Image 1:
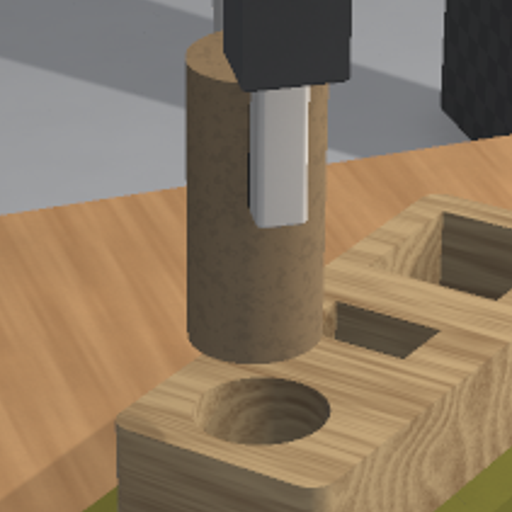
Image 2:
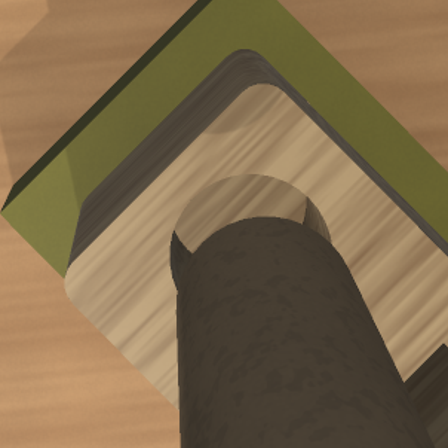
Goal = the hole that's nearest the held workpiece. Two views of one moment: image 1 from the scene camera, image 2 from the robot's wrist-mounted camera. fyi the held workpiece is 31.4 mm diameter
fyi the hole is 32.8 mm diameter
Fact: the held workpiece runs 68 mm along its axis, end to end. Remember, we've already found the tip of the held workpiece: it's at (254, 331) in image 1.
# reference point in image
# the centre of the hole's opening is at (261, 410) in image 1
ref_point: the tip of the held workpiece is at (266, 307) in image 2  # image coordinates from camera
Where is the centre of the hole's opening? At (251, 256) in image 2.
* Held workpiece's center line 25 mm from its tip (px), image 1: (255, 234)
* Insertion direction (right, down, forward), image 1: [0.08, 0.80, 0.59]
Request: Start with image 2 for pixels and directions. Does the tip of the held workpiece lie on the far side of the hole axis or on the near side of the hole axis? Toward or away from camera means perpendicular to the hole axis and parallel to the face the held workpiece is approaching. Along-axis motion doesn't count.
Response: Near side
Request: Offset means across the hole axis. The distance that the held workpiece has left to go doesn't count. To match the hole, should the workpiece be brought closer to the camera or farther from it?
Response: Farther
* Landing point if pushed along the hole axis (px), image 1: (254, 411)
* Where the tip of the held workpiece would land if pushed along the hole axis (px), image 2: (251, 247)
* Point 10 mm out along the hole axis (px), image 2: (257, 282)
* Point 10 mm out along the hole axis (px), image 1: (261, 373)
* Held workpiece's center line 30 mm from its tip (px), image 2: (298, 435)
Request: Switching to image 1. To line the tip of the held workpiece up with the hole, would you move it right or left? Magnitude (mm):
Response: Right, 1.6 mm
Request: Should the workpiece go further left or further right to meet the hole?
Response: right
